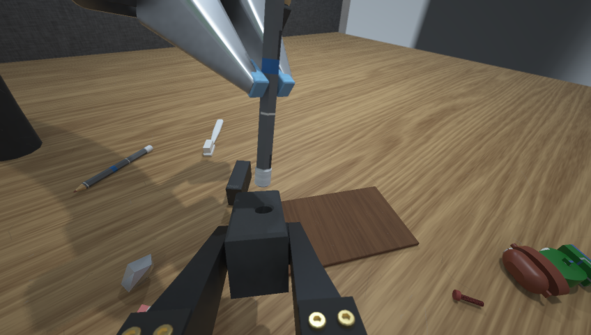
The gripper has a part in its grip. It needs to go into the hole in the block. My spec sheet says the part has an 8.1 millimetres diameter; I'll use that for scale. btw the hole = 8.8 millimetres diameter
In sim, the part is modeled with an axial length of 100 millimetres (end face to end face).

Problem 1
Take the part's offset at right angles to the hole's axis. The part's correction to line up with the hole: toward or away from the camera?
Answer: Toward
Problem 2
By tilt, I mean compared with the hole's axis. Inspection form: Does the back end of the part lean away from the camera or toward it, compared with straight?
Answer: The back end leans 8° toward the camera.
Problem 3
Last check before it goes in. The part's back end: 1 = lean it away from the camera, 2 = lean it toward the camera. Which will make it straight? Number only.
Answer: 1
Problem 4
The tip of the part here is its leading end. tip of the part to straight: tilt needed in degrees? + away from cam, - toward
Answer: -8°
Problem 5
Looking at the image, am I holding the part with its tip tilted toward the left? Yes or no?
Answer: Yes
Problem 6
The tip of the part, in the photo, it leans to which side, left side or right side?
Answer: left
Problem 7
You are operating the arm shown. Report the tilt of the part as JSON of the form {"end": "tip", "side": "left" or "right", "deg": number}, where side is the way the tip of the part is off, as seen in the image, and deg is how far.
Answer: {"end": "tip", "side": "left", "deg": 6}
